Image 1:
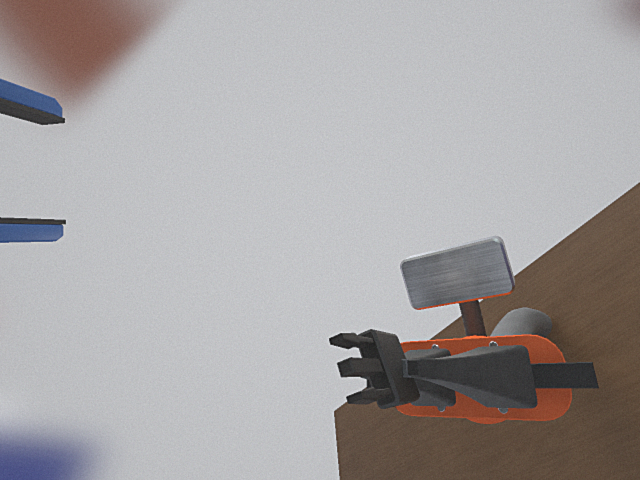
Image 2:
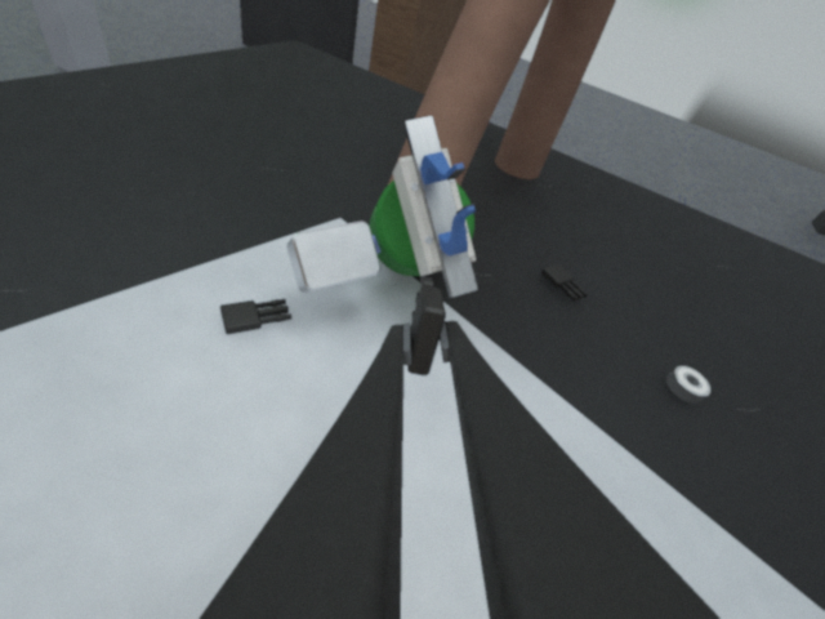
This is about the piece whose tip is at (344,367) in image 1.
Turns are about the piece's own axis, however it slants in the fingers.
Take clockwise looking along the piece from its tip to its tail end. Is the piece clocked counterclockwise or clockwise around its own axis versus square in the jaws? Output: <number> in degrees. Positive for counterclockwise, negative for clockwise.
+18
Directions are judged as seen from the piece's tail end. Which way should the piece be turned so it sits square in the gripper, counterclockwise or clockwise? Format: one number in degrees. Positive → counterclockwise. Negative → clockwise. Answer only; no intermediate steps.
+18
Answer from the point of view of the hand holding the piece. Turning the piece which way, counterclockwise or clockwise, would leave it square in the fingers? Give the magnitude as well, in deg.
Counterclockwise, 18 deg
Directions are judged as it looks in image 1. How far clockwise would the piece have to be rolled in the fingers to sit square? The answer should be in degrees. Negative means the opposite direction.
+18
